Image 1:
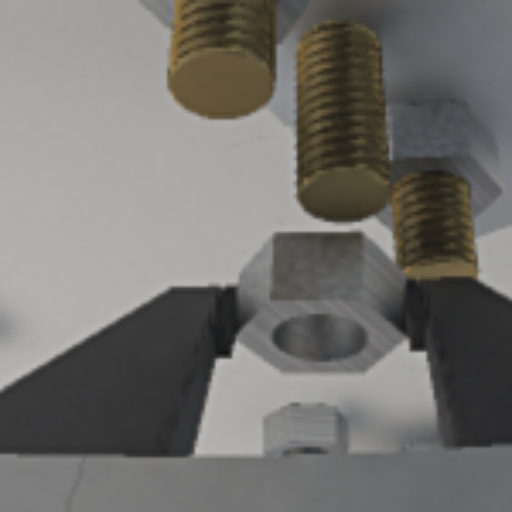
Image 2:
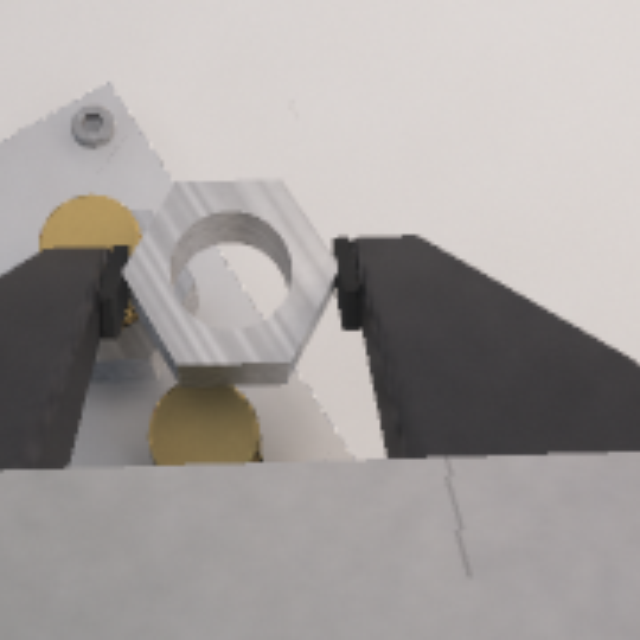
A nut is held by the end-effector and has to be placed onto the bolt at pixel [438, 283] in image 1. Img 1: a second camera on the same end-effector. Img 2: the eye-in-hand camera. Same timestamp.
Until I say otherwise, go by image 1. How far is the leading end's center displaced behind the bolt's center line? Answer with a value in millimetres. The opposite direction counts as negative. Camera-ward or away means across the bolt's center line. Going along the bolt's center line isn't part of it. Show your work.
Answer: Image 1: leading end at [322, 271], bolt at [438, 283]
Image 2: leading end at [230, 297], bolt at [88, 240]
Let g be the gap along the axis, d the offset away from image 1's camera, and s the offset to the right in image 1
s ≈ -15.7 mm
In image 1 it looks -2.9 mm out along the axis: 0.87 g + 0.5 d + 0.03 s = -2.9
In image 2 it looks -11.5 mm out along the axis: 0.38 g + 0.87 d + 0.31 s = -11.5
Solving: g = 2.1 mm, d = -8.6 mm
Final answer: -8.6
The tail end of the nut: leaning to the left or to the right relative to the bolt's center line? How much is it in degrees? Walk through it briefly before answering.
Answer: Leading end at [322, 271]
10 mm back along its center line: [320, 337]
If it were straight, that would be at [323, 338]
The difference has a component of 3.0 px to the left
At about 7.84 px/mm, that's 3.0 / 7.84 = 0.4 mm
Its tail end leans asin(0.4 / 10) = 2° that way, so its leading end points to the right
Final answer: 2 degrees left
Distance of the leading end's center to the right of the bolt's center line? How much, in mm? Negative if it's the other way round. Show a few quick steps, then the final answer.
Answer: Leading end at [322, 271], bolt at [438, 283]
Gap along the axis ≈ 2.1 mm
Pushed straight on, it lands at [321, 258]
Its miss has a component of 114.9 px to the left
Scale that way ≈ 7.31 px/mm
Offset = 114.9 / 7.31 = 15.7 mm
Final answer: -15.7
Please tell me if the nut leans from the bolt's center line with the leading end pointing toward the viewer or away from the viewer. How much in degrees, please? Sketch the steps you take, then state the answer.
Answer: If it were straight, the nut would be seen about 59° from end-on
It's seen about 57° from end-on
Its tail end leans 59 - 57 = 2° toward the viewer, so its leading end points away from the viewer
Final answer: 2 degrees away
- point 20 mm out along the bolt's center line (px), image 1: [449, 414]
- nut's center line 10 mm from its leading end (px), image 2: [230, 269]
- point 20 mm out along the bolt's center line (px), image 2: [61, 169]
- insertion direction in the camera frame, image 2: [0.05, 0.47, 0.88]
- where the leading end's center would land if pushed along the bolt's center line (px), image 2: [231, 303]
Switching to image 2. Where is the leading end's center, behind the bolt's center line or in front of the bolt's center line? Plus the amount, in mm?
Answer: 11.7 mm in front
